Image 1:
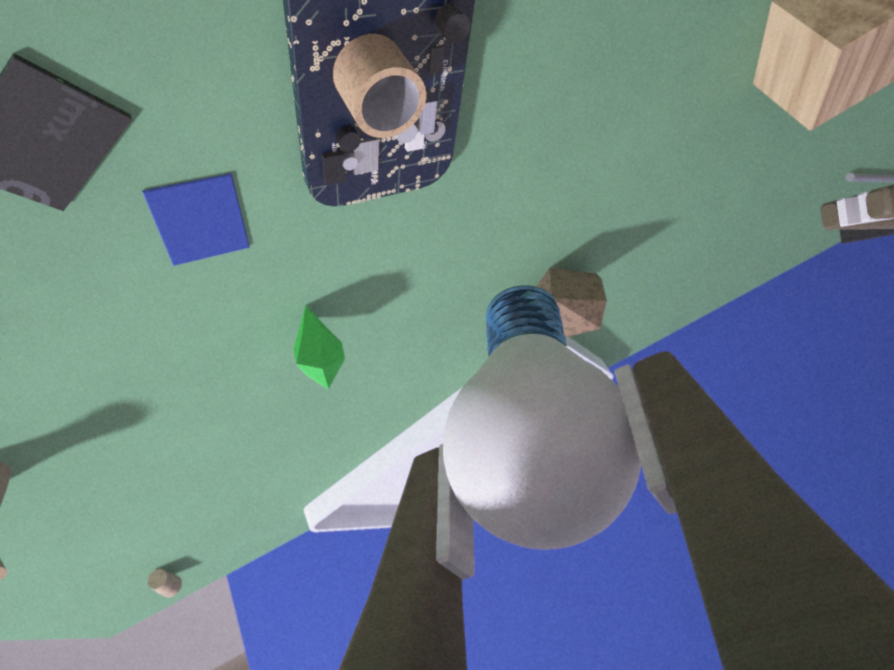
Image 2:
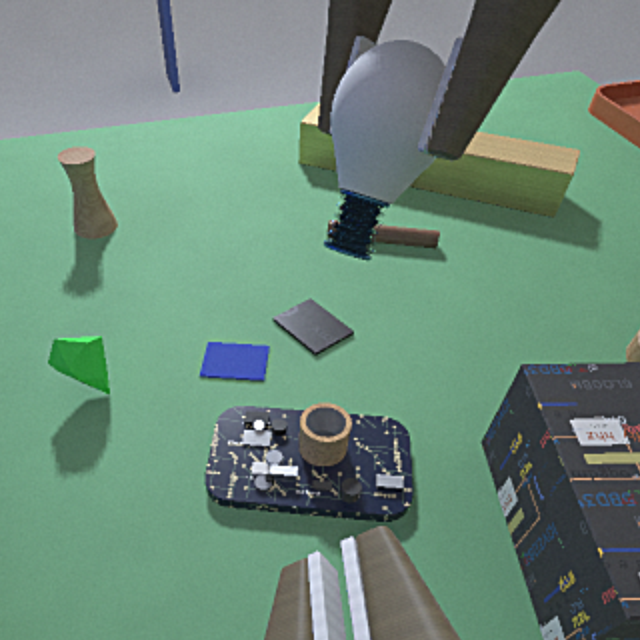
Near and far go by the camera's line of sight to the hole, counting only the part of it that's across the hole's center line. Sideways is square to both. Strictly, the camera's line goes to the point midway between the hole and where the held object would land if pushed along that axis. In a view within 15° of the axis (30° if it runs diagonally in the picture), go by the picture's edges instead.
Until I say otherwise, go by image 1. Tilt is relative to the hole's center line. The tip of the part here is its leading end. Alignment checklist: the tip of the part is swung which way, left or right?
right
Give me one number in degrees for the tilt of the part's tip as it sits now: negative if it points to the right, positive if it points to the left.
-16°
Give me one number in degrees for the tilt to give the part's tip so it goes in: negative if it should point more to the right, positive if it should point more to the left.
+16°
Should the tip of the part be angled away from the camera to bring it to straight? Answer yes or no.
no
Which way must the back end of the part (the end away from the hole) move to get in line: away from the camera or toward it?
Away from the camera
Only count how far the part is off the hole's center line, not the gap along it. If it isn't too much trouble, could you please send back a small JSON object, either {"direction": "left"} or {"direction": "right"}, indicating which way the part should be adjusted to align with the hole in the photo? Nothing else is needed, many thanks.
{"direction": "right"}
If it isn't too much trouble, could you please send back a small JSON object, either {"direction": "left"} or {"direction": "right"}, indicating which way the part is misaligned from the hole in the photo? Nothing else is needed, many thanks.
{"direction": "left"}
